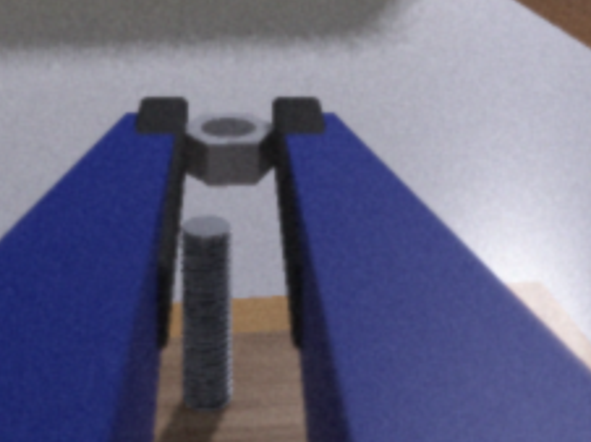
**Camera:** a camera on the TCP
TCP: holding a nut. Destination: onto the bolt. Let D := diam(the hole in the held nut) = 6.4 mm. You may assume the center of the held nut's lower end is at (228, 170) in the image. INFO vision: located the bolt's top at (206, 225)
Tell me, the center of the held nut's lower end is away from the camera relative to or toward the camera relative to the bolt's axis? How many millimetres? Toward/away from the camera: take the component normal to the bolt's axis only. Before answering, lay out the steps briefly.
Leading end at (228, 170), bolt at (206, 225)
Gap along the axis ≈ 6.5 mm
Pushed straight on, it lands at (228, 223)
Its miss has a component of 1.6 px away from the camera
Scale that way ≈ 3.82 px/mm
Offset = 1.6 / 3.82 = 0.4 mm
So: 0.4 mm away
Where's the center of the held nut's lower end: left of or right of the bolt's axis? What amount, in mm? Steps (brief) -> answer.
Leading end at (228, 170), bolt at (206, 225)
Gap along the axis ≈ 6.5 mm
Pushed straight on, it lands at (228, 223)
Its miss has a component of 21.9 px right
Scale that way ≈ 8.67 px/mm
Offset = 21.9 / 8.67 = 2.5 mm
So: 2.5 mm right
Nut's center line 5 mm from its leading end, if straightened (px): (228, 128)
